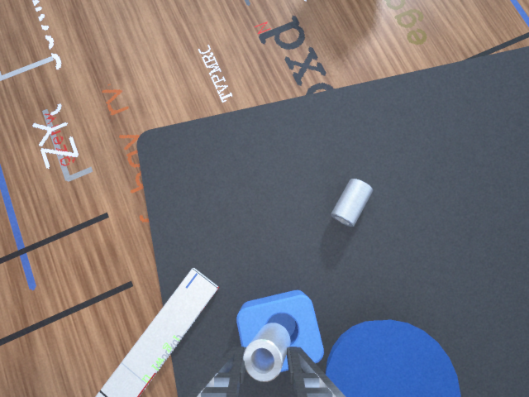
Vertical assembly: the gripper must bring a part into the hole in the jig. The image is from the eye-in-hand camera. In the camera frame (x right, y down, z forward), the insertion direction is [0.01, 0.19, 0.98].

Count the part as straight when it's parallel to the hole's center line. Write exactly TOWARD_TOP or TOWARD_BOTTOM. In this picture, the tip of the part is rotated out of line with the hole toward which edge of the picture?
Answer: TOWARD_TOP

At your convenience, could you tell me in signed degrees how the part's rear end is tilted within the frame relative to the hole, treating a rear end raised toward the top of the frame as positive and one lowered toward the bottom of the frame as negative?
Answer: -3°

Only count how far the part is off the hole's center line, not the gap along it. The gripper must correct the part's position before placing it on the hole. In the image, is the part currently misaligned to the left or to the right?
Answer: To the left

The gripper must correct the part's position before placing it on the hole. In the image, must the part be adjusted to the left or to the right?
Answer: To the right

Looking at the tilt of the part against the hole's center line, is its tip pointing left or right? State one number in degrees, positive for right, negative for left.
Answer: +11
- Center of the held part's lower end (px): x=273, y=340
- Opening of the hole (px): x=281, y=330
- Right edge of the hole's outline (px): x=298, y=330
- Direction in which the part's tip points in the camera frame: [0.20, 0.13, 0.97]
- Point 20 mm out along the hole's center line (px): x=283, y=341
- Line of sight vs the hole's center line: 13°
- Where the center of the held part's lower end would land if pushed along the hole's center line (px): x=273, y=331
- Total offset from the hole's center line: 4.6 mm
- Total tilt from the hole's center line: 12°
